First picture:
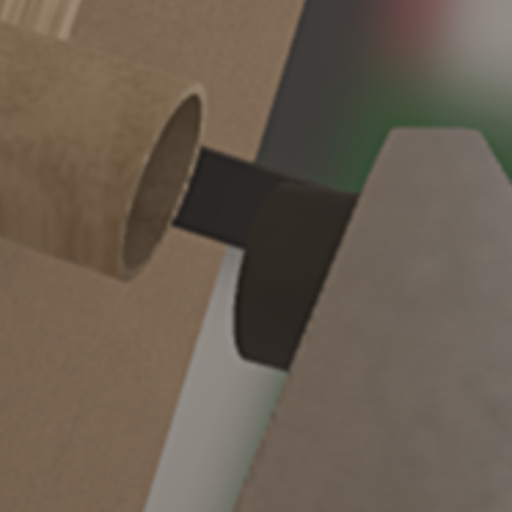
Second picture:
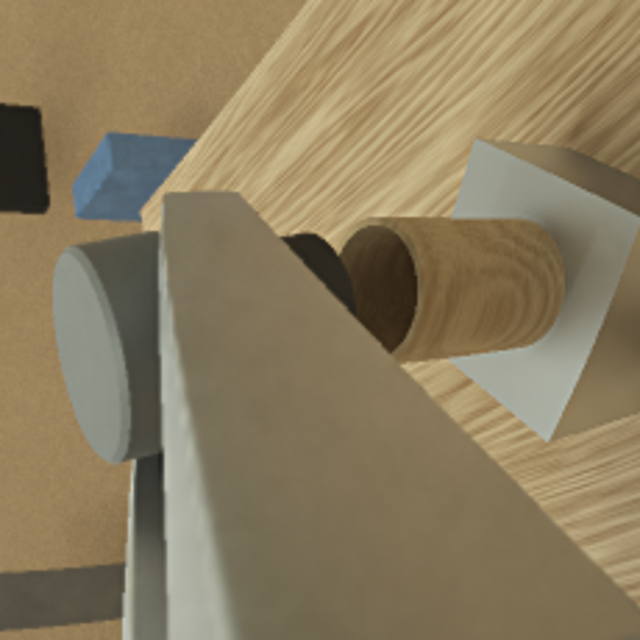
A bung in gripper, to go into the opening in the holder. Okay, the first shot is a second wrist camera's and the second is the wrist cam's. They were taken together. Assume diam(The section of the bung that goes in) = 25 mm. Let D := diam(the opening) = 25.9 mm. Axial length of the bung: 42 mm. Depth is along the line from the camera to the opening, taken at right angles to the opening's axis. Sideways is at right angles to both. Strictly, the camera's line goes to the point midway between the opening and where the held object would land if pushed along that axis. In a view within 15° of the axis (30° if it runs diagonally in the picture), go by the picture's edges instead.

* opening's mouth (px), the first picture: [165, 179]
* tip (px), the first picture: [268, 269]
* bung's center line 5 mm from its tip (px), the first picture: [302, 276]
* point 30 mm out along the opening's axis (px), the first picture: [359, 244]
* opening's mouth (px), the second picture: [372, 292]
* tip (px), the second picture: [316, 299]
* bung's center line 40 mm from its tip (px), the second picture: [98, 353]
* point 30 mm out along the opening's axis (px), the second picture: [241, 295]
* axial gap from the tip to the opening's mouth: 19 mm
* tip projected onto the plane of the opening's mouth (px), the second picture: [396, 295]
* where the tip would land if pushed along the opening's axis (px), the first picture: [143, 227]

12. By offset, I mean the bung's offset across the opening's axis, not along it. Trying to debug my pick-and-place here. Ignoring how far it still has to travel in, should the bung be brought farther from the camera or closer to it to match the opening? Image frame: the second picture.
Farther

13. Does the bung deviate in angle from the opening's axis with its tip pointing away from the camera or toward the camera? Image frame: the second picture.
toward

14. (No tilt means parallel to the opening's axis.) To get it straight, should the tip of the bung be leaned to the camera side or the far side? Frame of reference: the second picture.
Lean it 4.9° to the far side.

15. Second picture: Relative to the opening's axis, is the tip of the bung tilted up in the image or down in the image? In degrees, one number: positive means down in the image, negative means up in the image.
-11.9

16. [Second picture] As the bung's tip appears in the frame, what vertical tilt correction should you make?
Tip tilted down

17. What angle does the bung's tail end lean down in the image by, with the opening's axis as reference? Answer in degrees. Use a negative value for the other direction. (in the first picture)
-6.4
